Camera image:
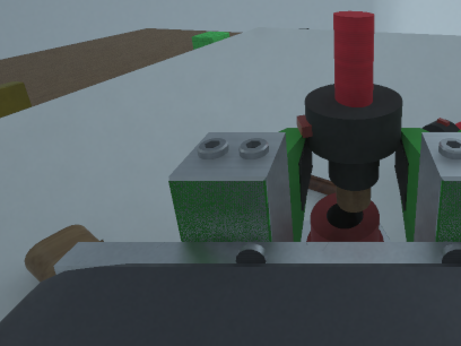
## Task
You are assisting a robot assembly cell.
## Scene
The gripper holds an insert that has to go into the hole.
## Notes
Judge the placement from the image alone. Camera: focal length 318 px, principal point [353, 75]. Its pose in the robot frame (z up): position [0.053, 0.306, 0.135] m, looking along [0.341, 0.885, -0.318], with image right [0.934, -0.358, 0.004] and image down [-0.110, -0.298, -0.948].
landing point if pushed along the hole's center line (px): [353, 214]
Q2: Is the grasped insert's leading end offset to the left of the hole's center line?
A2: no
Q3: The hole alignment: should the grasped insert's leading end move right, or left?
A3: left
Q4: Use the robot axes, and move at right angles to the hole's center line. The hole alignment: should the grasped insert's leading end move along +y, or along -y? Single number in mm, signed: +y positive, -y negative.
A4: +1.0
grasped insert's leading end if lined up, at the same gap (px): [344, 201]
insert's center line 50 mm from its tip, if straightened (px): [354, 65]
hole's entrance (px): [345, 214]
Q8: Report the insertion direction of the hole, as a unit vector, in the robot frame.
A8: [0.00, 0.00, -1.00]
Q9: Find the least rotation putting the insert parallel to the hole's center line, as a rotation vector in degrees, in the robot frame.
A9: [1, 0, 0]
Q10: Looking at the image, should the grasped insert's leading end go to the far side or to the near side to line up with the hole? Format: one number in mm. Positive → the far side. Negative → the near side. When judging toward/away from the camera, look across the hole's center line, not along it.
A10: -0.1
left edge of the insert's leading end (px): [337, 200]
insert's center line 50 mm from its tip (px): [353, 64]
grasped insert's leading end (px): [353, 200]
